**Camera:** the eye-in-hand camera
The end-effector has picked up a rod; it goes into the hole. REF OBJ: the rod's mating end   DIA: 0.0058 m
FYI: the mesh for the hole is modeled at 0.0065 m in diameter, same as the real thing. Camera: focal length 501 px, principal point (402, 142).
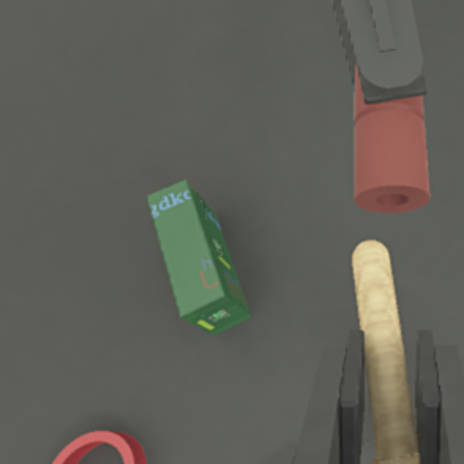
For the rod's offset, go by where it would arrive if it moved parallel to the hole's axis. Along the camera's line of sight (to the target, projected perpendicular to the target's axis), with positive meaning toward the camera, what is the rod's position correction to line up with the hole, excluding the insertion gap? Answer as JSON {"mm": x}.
{"mm": -10.8}
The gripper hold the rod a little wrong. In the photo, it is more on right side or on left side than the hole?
Left side
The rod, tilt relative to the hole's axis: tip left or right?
Left
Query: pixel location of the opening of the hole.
(392, 200)
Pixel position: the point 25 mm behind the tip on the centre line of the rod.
(392, 416)
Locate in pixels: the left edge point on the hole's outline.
(375, 200)
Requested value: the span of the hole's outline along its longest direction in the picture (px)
34 px
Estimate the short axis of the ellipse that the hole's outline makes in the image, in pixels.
12 px
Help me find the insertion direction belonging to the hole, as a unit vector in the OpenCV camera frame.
[-0.04, -0.88, 0.47]
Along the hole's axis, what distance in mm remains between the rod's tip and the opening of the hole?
11.3 mm
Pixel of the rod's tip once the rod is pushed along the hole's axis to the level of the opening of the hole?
(367, 177)
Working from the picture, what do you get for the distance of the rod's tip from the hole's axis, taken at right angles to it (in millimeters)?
11.7 mm
